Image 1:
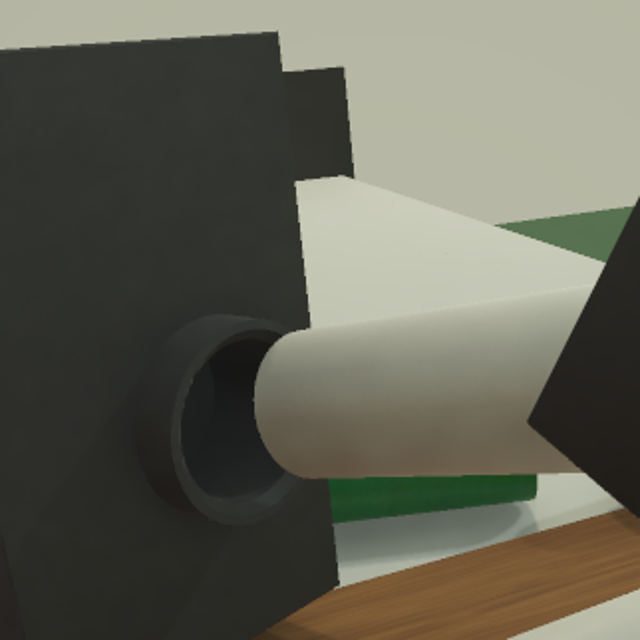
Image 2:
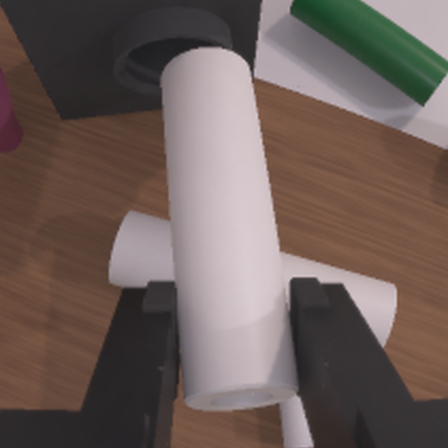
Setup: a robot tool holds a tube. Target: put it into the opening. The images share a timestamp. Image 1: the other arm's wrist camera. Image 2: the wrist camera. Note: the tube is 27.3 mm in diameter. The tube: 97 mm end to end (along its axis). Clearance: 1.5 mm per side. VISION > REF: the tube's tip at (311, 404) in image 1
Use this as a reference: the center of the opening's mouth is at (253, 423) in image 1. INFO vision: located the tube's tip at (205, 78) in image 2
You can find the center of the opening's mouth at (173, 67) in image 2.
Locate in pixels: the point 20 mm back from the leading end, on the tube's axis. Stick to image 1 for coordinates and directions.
(391, 397)
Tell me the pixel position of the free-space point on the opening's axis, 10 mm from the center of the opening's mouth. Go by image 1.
(292, 431)
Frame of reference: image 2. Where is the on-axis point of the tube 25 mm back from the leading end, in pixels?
(213, 144)
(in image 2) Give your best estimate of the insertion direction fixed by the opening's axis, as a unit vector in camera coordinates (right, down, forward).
[-0.09, -0.97, 0.21]
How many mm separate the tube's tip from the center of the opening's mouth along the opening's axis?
6 mm
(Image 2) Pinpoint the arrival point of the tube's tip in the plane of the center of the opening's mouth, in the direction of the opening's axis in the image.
(204, 62)
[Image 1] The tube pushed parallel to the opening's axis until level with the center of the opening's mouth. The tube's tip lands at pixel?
(288, 400)
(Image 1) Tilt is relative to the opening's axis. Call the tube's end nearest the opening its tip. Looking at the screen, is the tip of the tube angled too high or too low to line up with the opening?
Too low
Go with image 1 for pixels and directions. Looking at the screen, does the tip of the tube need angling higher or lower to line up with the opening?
Higher
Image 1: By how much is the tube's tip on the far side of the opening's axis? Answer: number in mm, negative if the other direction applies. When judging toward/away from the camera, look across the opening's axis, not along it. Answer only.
8
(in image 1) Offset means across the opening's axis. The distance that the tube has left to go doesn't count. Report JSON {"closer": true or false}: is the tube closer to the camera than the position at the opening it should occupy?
{"closer": false}
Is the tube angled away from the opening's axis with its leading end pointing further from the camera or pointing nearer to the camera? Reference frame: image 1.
further
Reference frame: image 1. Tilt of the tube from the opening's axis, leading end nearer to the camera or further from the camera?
further
